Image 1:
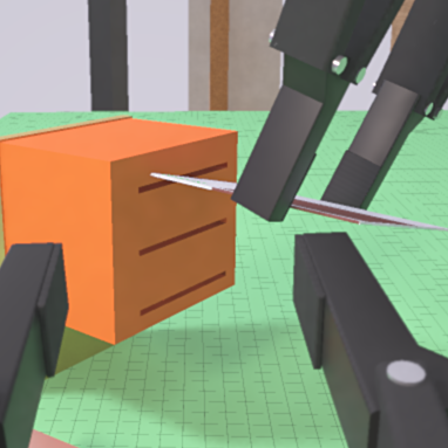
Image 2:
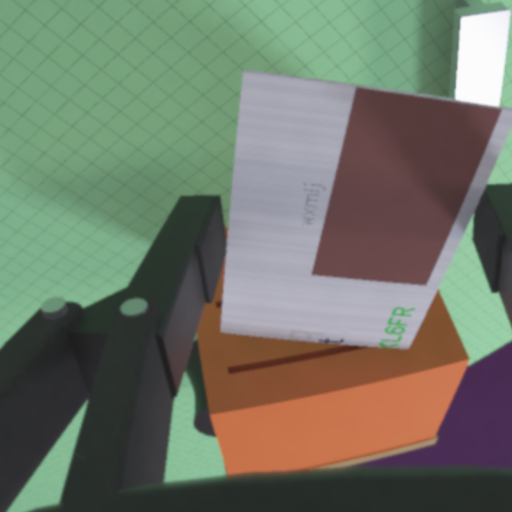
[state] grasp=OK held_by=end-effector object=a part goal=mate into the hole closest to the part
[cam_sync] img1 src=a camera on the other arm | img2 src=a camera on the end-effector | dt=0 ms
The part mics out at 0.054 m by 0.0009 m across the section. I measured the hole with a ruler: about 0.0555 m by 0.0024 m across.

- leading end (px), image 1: (202, 180)
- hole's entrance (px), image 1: (185, 176)
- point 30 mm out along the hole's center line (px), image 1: (251, 188)
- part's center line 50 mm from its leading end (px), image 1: (309, 204)
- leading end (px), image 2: (315, 341)
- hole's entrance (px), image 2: (322, 353)
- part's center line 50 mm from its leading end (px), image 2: (350, 220)
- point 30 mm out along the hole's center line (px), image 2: (325, 294)
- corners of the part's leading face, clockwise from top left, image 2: (225, 330), (403, 346), (403, 349), (225, 333)
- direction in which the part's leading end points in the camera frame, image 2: [-0.16, 0.75, 0.64]
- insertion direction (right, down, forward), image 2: [-0.03, 0.74, 0.67]
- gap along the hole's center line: 6.4 mm
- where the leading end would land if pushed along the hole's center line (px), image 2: (315, 352)
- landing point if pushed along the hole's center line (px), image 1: (188, 177)

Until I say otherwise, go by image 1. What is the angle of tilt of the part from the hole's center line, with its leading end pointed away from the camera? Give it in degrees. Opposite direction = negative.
8

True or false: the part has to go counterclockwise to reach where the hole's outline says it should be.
True.

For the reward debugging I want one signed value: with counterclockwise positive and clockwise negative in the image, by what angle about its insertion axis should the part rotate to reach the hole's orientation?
14°

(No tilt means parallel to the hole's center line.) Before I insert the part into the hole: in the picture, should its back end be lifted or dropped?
Lifted

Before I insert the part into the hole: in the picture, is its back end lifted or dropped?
Dropped

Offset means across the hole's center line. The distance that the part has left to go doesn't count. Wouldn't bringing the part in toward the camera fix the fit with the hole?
Yes

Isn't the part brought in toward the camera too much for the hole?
No
